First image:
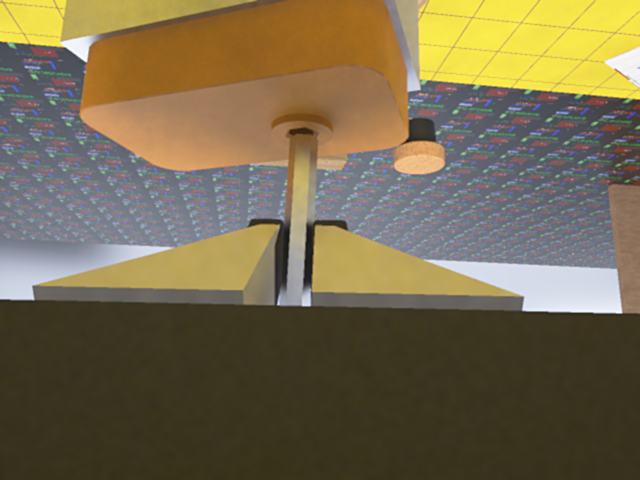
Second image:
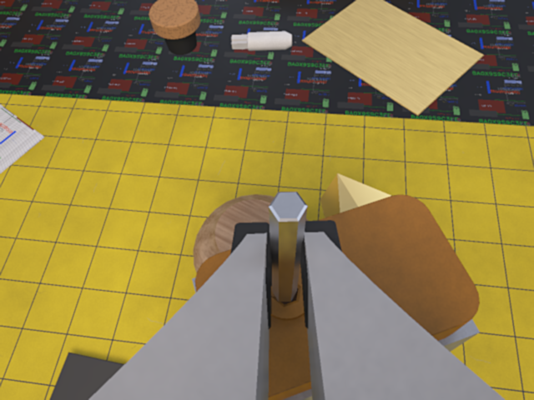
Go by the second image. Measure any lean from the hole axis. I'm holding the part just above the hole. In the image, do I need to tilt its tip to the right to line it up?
Yes

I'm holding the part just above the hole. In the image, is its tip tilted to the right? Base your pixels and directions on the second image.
No

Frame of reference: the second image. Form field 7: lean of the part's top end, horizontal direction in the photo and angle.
Right, 2°

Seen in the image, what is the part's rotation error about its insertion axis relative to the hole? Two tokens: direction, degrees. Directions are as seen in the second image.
clockwise 19

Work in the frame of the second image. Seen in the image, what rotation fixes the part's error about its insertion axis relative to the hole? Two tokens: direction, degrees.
anticlockwise 19

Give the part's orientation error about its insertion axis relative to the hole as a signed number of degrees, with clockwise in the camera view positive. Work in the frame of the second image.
19°

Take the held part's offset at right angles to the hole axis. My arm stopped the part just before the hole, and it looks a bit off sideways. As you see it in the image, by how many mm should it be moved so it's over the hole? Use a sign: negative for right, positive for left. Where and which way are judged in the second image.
-0.7 mm

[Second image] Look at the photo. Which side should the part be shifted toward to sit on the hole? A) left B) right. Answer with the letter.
B

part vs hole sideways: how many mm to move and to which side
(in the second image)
0.7 mm, right
